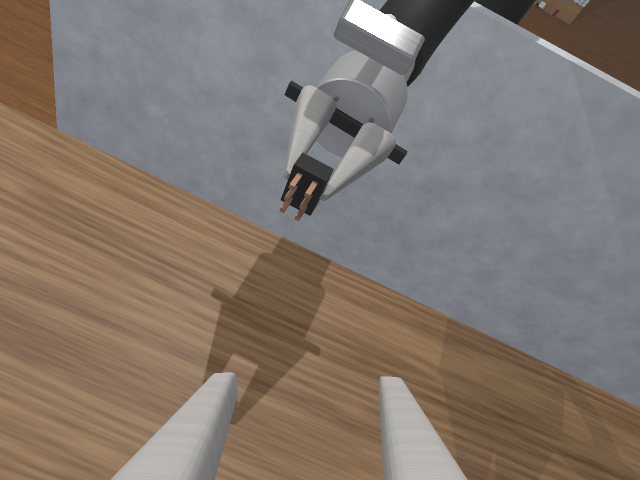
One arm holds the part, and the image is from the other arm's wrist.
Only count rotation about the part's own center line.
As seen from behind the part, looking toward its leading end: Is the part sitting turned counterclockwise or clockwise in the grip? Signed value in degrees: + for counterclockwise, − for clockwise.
-5
